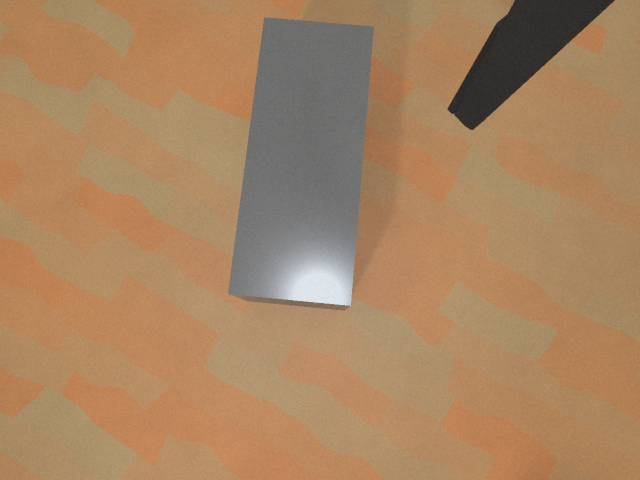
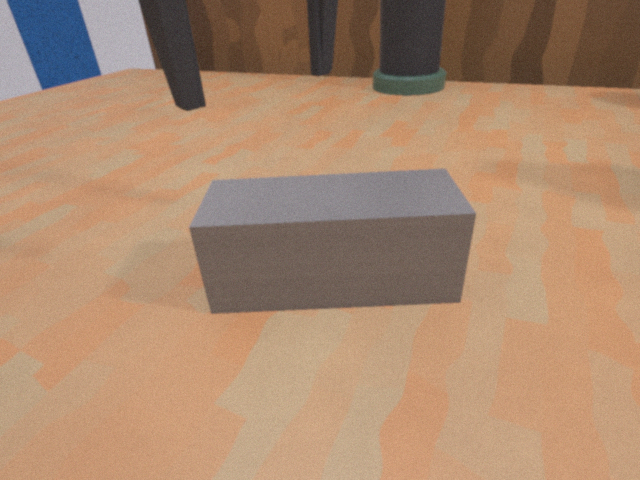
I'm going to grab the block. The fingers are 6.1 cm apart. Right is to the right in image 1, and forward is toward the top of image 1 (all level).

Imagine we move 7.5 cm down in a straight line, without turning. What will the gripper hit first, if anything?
The block
